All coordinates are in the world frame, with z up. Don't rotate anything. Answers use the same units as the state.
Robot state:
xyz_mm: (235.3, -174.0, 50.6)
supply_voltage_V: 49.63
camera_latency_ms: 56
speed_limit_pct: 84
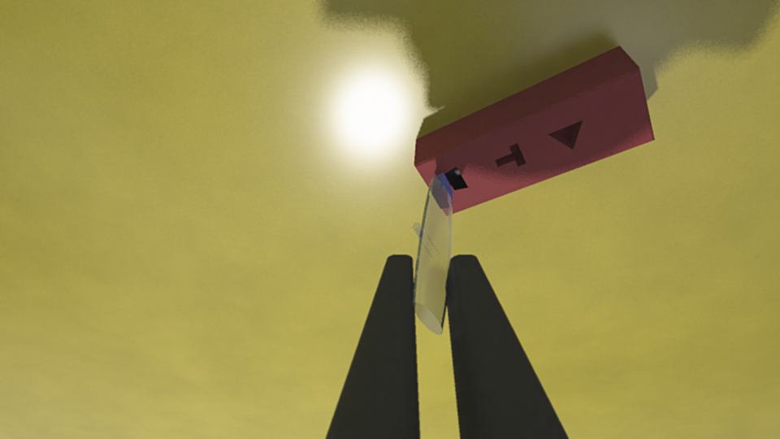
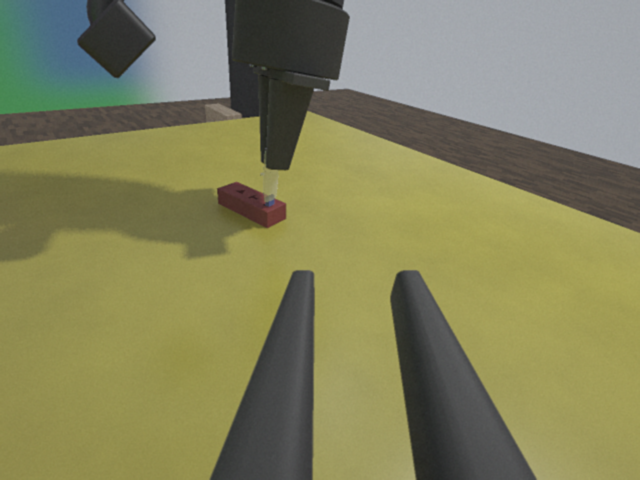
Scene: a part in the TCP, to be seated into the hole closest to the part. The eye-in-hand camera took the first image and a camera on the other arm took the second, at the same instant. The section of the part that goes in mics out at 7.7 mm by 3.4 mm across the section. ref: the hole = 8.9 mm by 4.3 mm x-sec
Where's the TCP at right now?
(235.3, -174.0, 50.6)

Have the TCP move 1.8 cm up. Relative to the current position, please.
(0.0, 0.0, 18.0)

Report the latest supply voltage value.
49.63 V
